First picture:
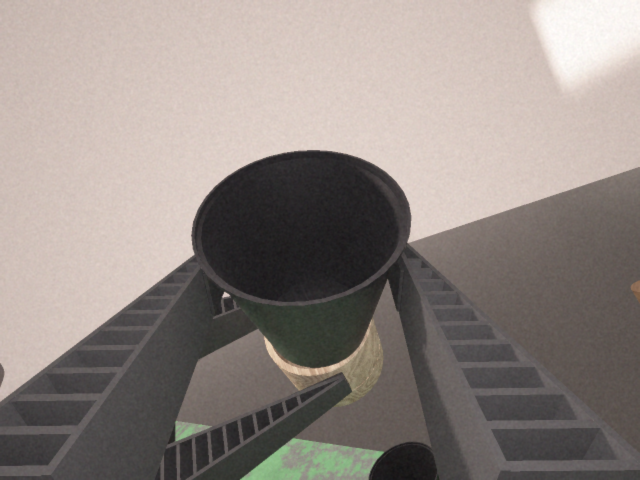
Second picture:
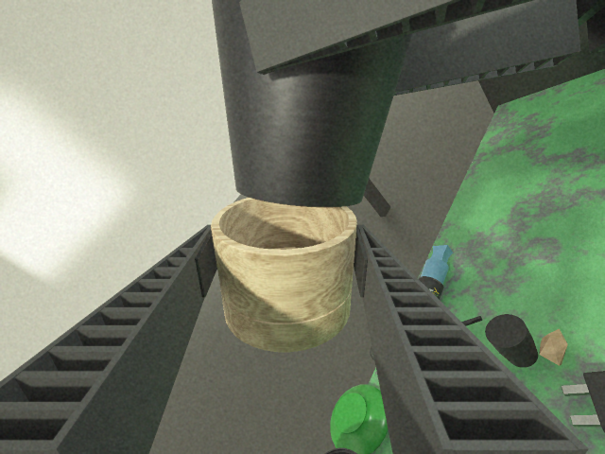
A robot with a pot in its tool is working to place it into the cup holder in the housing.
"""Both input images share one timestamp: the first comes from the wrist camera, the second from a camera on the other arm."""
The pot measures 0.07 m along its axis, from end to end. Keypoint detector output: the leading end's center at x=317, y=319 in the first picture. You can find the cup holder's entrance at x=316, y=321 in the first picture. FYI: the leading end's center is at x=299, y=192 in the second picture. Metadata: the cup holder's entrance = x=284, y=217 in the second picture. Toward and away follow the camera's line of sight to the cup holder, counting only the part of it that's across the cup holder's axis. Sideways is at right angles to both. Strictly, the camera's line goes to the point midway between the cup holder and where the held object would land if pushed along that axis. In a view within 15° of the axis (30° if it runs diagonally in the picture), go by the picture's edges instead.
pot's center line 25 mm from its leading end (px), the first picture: x=312, y=290
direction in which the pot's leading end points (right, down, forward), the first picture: [0.06, 0.64, 0.76]
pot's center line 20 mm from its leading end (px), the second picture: x=304, y=138
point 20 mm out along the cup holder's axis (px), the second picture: x=283, y=167
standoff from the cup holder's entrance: 10 mm
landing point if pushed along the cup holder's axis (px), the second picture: x=299, y=215
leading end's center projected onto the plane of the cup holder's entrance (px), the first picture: x=322, y=329

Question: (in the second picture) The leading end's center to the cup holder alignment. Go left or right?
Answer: left

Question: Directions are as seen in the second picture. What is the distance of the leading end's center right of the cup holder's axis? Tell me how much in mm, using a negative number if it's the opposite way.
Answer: 6

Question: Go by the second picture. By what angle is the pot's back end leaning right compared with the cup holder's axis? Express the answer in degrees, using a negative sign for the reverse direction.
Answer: 6

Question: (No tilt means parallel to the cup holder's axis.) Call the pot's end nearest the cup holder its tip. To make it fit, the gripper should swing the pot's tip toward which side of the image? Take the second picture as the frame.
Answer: Right

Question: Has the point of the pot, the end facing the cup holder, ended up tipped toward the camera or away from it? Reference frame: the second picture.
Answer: Toward the camera

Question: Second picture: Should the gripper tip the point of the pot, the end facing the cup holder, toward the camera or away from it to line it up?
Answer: Away from it
